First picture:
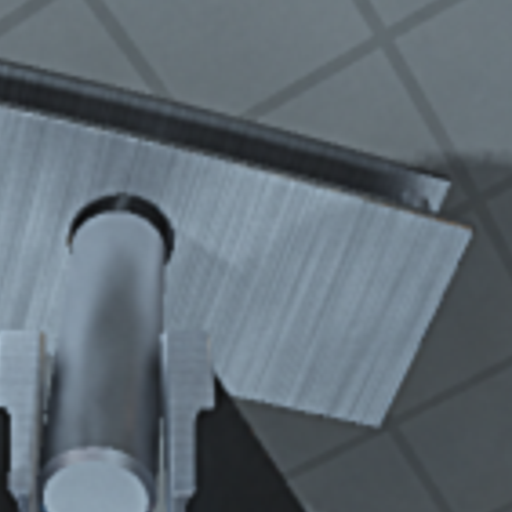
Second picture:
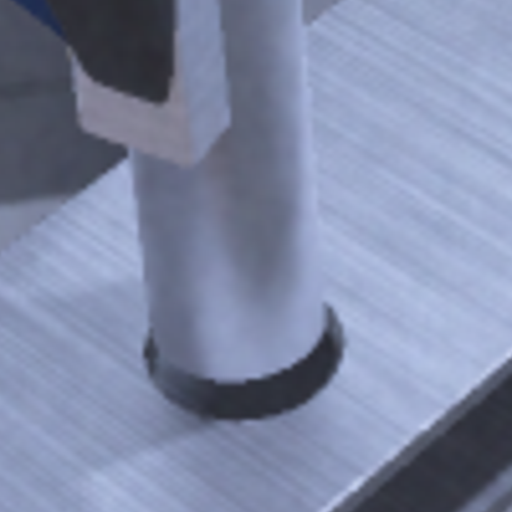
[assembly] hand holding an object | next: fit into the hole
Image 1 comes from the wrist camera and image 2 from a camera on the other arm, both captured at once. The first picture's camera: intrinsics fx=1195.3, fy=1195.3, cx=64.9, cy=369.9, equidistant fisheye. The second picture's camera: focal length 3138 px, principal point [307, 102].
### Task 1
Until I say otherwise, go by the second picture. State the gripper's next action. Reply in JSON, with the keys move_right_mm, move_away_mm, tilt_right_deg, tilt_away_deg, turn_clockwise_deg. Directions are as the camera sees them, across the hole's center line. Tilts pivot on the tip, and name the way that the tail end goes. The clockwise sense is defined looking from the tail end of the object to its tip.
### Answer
{"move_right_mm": 0.3, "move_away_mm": -0.8, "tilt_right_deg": 0, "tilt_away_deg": -4, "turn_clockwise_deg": 0}
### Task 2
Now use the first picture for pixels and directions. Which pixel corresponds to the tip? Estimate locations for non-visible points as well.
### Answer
[118, 248]
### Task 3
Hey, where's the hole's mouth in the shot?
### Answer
[121, 241]
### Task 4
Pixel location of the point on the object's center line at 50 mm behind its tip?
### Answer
[100, 446]
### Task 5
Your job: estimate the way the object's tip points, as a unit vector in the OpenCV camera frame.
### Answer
[0.08, -0.61, 0.79]
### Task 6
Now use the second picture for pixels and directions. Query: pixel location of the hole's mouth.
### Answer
[244, 346]
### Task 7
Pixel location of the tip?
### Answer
[239, 329]
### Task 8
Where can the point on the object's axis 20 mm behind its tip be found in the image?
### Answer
[221, 158]
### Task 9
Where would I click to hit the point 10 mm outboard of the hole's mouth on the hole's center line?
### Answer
[236, 268]
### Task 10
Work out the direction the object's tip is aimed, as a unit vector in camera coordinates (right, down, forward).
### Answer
[0.06, 0.77, 0.63]
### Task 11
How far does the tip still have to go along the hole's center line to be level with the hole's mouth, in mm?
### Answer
1.4 mm
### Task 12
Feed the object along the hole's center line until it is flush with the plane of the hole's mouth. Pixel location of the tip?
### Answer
[240, 340]
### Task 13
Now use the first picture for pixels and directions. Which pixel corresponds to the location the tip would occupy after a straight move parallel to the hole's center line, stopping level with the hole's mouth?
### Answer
[118, 244]
